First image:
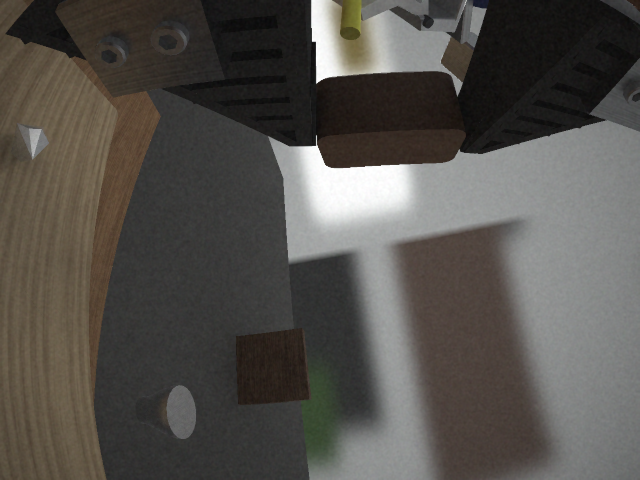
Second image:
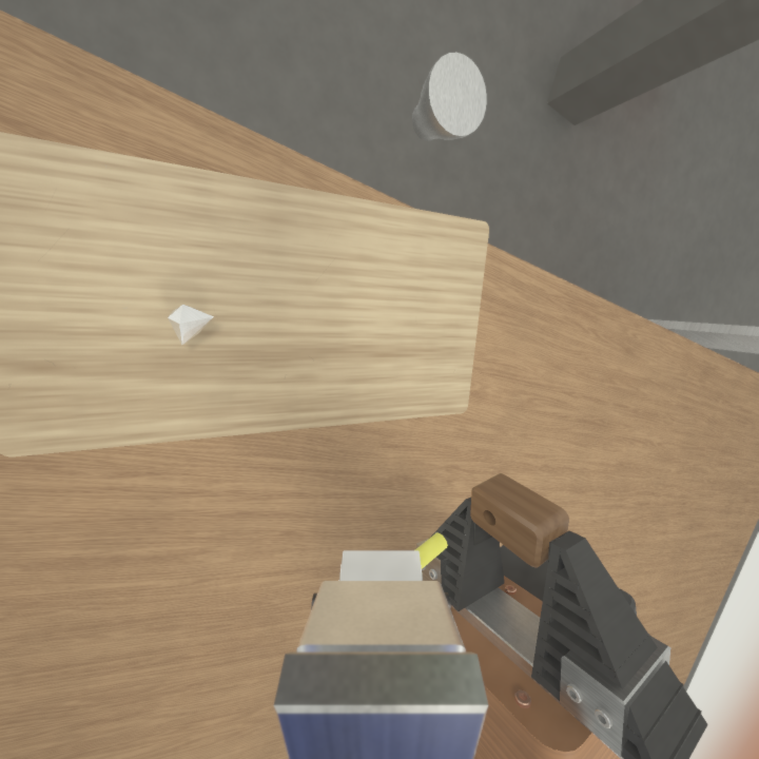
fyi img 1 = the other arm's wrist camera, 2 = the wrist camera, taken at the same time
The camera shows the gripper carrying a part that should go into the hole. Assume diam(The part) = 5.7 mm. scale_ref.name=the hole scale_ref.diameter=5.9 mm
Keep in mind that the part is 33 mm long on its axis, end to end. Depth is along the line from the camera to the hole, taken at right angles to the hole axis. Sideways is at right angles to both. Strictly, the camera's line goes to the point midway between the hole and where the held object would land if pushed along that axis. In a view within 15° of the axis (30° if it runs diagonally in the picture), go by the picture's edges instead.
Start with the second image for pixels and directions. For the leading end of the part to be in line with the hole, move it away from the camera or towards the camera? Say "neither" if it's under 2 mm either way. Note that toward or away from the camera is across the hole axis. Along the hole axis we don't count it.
neither

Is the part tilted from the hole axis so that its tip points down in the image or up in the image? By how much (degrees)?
7 deg up

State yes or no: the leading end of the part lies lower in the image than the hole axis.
No

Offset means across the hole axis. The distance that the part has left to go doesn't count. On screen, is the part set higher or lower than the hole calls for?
higher

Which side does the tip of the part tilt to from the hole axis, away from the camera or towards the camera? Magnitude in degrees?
2 deg away

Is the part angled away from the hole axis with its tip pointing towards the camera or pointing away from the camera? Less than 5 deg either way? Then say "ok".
ok

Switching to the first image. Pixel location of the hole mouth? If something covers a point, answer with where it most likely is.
(363, 93)

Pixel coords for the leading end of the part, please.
(350, 33)

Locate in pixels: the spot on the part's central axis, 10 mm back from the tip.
(351, 11)

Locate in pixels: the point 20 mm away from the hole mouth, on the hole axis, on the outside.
(356, 36)

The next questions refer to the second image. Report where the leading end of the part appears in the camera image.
(441, 540)

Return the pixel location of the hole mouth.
(489, 517)

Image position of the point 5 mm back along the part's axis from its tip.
(431, 548)

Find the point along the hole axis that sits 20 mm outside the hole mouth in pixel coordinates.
(449, 542)

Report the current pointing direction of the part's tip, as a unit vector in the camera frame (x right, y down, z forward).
[0.77, -0.30, 0.57]

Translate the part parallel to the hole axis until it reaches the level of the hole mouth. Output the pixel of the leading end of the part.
(486, 513)

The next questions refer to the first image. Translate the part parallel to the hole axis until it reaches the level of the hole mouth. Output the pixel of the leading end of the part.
(356, 95)
